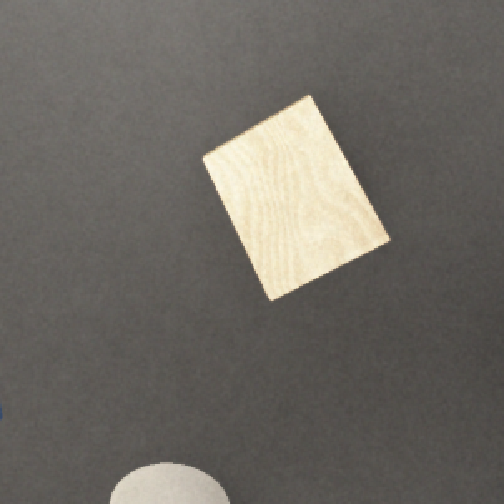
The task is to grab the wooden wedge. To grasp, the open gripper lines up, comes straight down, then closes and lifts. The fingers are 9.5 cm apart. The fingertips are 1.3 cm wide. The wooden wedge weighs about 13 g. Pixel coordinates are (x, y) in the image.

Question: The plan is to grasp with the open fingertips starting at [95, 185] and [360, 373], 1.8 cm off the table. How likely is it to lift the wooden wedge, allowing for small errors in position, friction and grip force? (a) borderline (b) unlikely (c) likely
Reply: b
